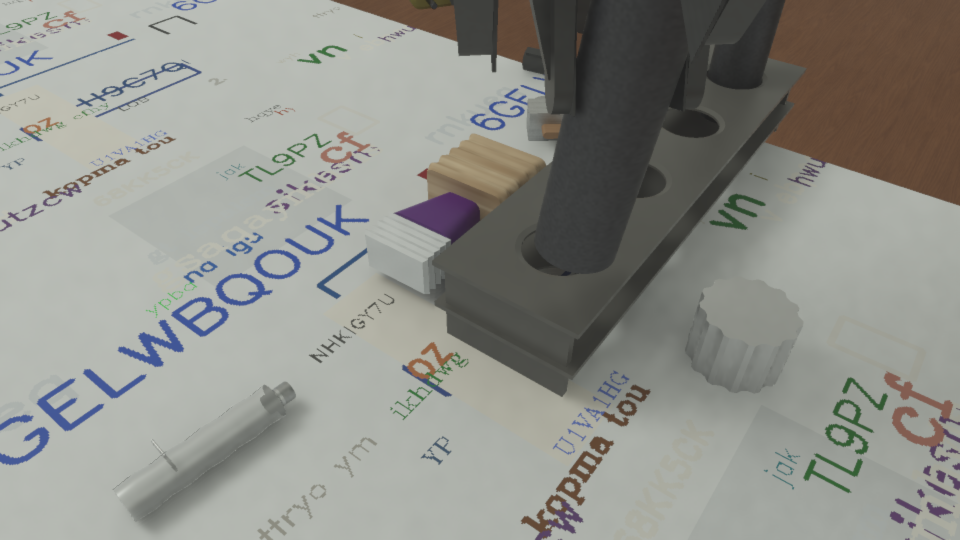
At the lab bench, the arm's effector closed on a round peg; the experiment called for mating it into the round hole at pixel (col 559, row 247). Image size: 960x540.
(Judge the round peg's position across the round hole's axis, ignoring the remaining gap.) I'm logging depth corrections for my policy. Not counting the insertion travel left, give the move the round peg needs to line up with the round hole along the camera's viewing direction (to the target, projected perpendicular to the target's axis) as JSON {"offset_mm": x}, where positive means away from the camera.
{"offset_mm": 20}

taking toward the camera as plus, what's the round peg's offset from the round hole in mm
+20 mm

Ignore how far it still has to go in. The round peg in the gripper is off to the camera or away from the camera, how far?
To the camera, 20 mm.

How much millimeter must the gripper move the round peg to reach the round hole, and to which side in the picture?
5 mm to the left

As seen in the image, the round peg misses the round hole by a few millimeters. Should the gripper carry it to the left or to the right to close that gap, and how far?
To the left, 5 mm

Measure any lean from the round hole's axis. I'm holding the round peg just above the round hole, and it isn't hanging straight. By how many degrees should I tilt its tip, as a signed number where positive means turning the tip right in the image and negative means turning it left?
7°

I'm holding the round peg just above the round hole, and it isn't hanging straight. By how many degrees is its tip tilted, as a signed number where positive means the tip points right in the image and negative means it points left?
-7°

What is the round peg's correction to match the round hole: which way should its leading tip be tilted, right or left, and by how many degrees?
Right, 7 degrees
